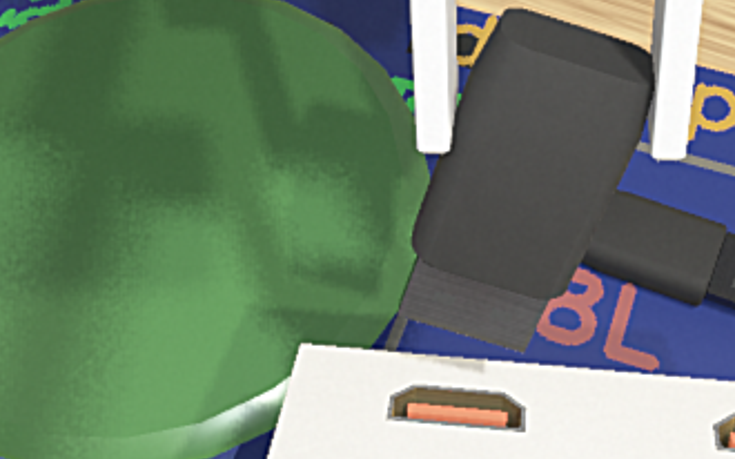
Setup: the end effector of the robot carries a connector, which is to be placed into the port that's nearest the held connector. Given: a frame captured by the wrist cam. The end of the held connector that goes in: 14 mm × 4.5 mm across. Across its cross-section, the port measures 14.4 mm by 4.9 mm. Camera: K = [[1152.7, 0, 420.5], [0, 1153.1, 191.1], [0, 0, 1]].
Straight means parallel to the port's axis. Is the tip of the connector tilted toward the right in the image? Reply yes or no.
no
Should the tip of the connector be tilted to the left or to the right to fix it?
The tip should be tilted to the right.
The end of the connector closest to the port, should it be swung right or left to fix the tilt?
It should be swung right.
